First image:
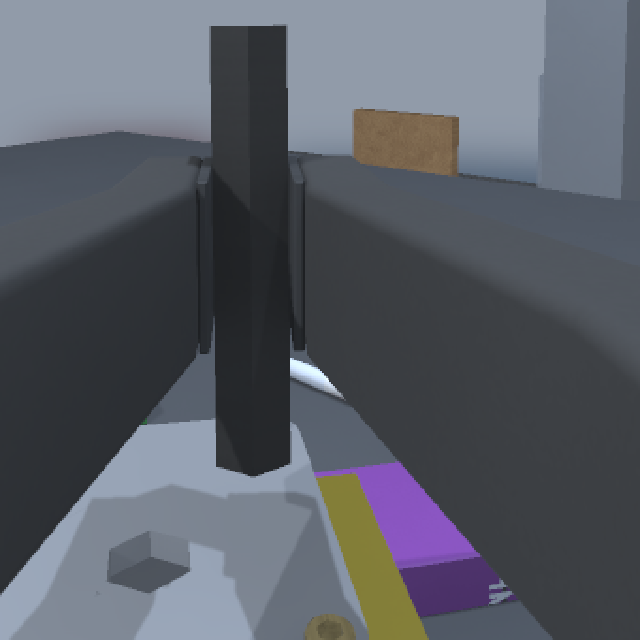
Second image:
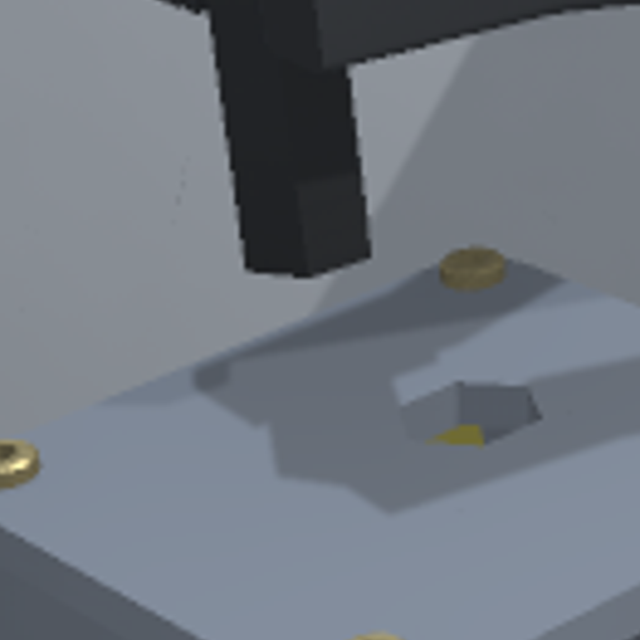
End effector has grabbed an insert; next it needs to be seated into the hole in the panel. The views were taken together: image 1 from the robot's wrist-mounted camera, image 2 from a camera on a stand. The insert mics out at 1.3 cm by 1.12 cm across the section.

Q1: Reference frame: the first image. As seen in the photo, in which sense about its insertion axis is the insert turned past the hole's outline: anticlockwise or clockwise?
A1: clockwise

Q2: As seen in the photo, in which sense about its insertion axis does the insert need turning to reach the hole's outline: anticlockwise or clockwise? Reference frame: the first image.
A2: anticlockwise

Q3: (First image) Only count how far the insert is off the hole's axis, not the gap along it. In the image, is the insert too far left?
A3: No

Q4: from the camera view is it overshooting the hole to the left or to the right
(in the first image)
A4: to the right

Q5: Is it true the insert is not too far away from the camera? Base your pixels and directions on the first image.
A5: No

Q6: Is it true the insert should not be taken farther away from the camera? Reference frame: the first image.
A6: Yes
